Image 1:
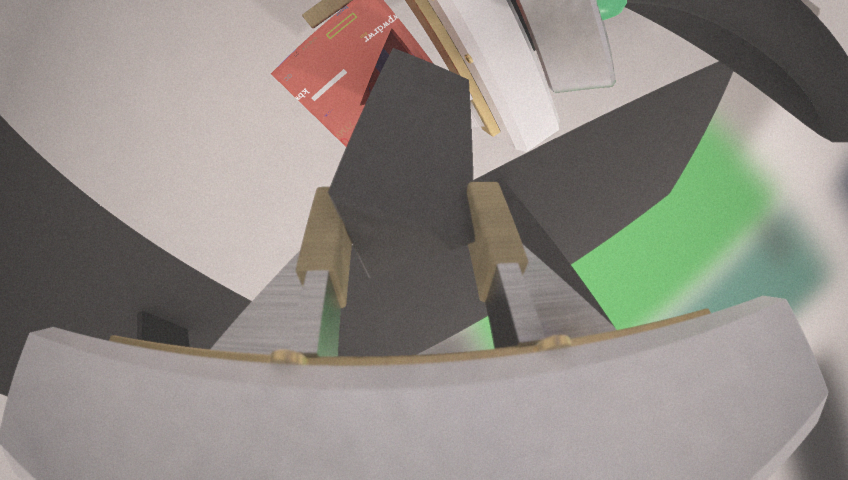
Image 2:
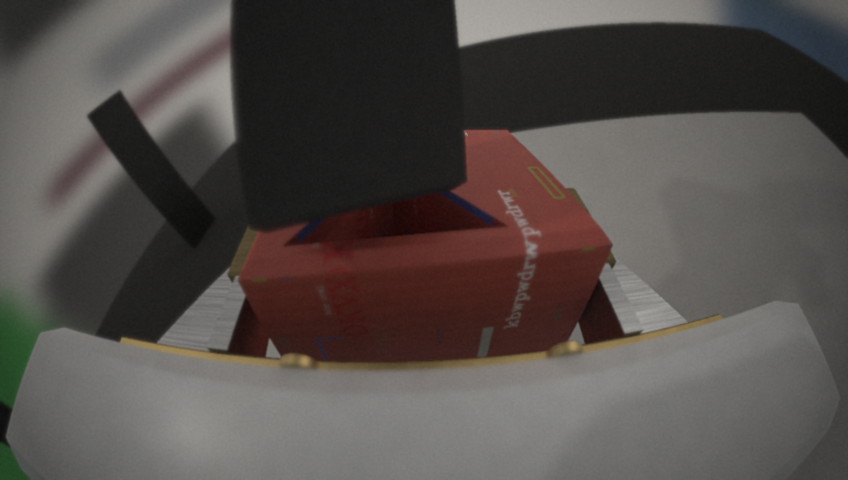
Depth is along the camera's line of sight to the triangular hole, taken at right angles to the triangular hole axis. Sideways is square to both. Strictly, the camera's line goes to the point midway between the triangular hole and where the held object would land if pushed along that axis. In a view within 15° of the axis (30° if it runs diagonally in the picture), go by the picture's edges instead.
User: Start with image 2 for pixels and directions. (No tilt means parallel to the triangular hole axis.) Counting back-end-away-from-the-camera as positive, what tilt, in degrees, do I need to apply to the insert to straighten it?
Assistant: -20 degrees
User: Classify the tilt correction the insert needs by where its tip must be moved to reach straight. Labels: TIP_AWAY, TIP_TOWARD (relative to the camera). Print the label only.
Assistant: TIP_AWAY
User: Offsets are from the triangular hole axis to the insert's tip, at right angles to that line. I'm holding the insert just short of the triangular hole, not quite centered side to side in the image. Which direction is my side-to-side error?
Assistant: Leftward.
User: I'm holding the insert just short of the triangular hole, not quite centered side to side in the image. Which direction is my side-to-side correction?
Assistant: Rightward.
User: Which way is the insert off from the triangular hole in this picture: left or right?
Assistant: left
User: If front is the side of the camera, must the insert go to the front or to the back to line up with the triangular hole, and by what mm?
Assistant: To the back, 6.4 mm.
